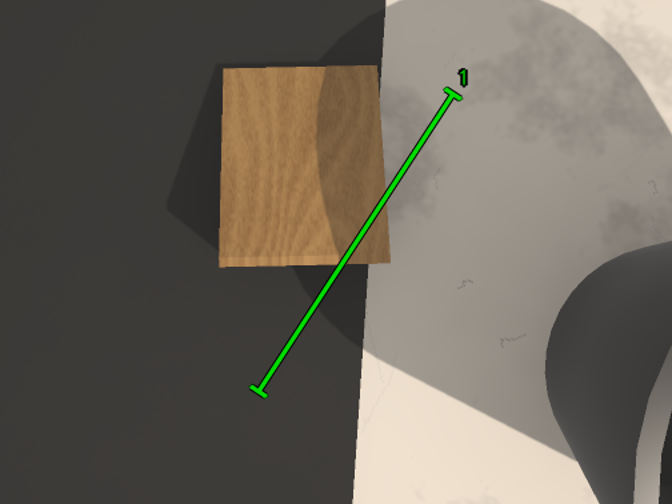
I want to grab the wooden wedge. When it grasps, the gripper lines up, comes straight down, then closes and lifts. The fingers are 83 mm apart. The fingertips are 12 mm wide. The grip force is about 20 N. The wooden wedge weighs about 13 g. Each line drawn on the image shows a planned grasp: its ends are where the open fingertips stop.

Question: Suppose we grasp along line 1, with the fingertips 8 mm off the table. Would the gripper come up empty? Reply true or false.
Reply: true
